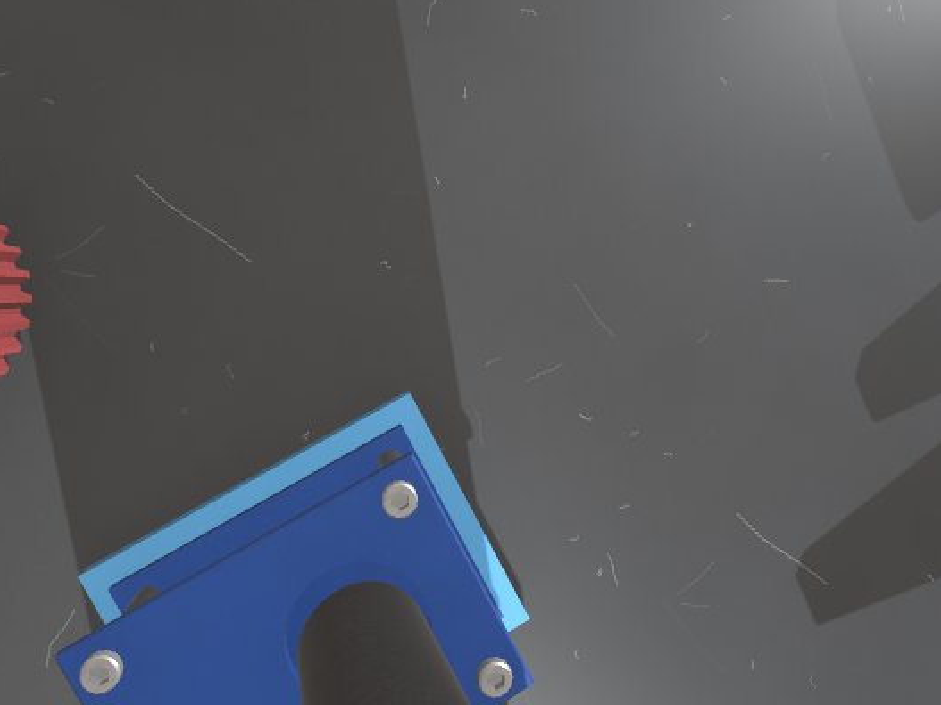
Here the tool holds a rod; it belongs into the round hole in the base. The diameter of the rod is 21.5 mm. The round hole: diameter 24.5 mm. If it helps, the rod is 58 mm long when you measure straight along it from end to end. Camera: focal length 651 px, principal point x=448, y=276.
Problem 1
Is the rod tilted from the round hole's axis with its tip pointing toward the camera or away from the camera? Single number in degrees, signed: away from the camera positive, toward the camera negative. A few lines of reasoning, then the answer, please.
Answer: If it were straight, the rod would be seen about 28° from end-on
It's seen about 28° from end-on
Its rear end leans 28 - 28 = 0°
Final answer: 0

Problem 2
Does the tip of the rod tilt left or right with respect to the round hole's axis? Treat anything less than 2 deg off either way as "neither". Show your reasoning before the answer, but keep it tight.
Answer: Tip at x=361, y=642
10 mm back along its center line: x=371, y=674
If it were straight, that would be at x=363, y=677
The difference has a component of 8.9 px right
At about 6.7 px/mm, that's 8.9 / 6.7 = 1.3 mm
Its rear end leans asin(1.3 / 10) = 7° that way, so its tip points left
Final answer: Left

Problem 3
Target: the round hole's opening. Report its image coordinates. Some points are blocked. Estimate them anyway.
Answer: x=359, y=635

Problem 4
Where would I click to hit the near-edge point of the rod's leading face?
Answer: x=359, y=589

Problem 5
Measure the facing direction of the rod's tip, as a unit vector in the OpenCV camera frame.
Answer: [-0.28, 0.04, 0.96]

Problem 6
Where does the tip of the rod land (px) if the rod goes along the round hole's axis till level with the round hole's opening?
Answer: x=361, y=637
